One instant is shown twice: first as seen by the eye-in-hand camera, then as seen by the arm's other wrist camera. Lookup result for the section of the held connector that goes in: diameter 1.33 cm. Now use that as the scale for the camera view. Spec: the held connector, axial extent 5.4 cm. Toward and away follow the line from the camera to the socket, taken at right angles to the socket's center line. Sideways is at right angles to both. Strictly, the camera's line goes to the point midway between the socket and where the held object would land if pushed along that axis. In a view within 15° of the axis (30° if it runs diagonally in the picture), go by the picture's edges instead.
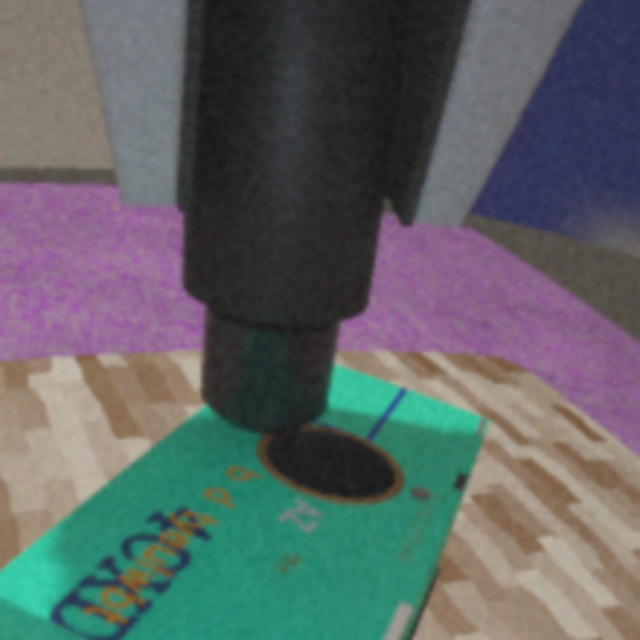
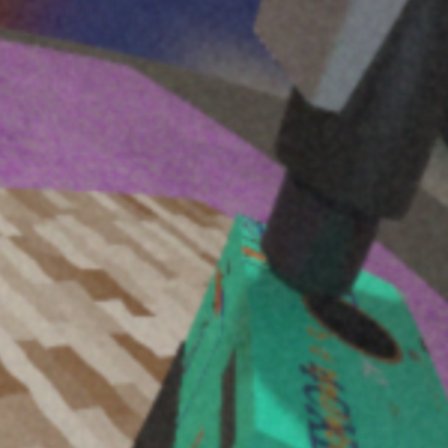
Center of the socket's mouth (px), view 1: [331, 462]
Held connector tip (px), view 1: [262, 411]
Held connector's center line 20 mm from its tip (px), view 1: [281, 228]
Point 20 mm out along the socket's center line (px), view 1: [373, 274]
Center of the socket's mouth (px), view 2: [353, 325]
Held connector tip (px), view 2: [300, 278]
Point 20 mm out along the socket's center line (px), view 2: [418, 182]
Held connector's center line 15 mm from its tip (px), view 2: [343, 171]
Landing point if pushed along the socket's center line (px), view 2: [293, 292]
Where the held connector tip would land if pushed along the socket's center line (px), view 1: [259, 429]
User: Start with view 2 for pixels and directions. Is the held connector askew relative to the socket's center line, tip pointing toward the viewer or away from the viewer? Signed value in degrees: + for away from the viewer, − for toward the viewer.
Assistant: +5
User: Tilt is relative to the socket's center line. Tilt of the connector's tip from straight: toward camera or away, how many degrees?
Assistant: Away, 5°
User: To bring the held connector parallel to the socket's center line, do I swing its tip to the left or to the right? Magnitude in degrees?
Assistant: 0 deg
